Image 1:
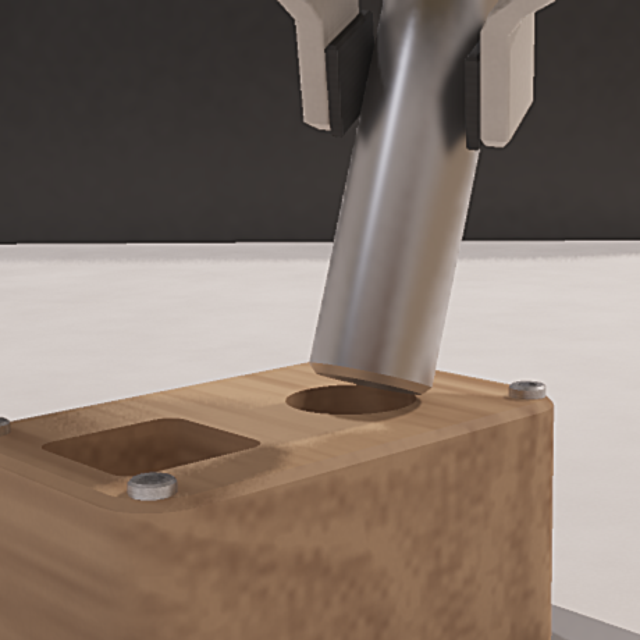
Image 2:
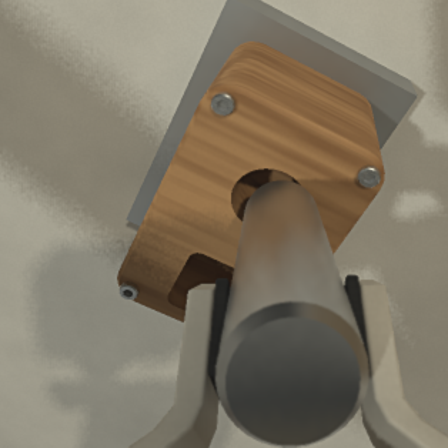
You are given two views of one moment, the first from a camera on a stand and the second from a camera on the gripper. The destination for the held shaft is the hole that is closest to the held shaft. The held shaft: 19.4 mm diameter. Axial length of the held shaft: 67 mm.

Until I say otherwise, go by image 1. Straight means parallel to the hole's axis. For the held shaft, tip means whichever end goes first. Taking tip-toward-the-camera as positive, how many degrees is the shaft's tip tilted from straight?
16 degrees

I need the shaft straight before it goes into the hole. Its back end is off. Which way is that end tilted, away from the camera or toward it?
Away from the camera.

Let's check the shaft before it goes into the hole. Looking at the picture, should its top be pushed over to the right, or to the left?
Left

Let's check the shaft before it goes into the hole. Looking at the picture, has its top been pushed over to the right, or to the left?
Right

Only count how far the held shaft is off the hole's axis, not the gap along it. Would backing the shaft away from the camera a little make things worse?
No

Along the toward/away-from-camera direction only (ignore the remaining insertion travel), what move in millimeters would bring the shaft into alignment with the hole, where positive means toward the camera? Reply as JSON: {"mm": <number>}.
{"mm": -3.1}

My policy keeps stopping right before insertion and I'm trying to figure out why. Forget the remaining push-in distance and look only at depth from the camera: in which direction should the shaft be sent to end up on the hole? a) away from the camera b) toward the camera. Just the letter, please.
a

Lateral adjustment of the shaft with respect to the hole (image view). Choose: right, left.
Left
